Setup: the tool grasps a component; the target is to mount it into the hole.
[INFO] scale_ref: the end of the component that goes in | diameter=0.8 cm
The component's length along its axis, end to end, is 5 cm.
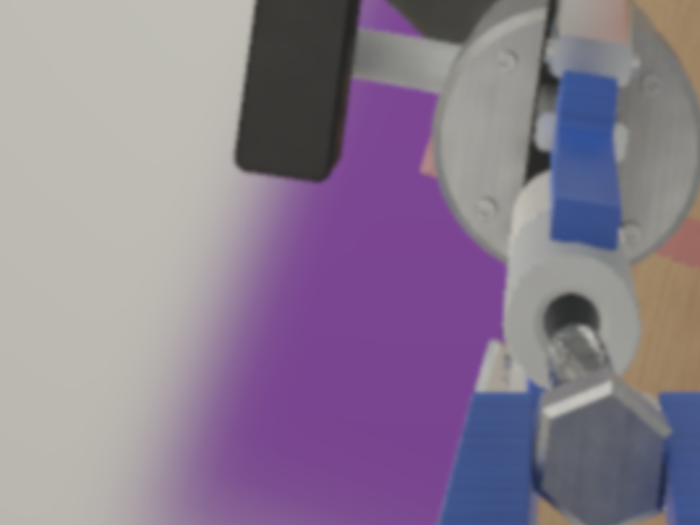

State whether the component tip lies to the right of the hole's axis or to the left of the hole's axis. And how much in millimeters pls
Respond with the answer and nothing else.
0.4 mm right
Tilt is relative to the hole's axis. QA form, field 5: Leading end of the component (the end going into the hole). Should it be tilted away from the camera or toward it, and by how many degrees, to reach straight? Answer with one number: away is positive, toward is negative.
-8°
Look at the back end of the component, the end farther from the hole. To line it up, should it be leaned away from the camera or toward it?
Away
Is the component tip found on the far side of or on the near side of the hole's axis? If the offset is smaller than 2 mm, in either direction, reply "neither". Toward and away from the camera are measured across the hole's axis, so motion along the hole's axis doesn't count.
near side
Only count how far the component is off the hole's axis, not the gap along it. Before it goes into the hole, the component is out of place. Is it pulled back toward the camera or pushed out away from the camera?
Pulled back
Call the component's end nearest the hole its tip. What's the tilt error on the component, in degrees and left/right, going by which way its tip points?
2° left
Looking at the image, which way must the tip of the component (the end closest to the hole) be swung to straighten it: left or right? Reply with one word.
right
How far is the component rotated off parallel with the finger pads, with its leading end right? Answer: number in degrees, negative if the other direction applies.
-3
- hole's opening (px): [572, 325]
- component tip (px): [576, 356]
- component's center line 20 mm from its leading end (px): [585, 391]
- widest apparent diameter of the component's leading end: 63 px
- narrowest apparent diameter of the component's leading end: 58 px
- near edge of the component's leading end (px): [574, 324]
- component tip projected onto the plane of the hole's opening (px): [572, 295]
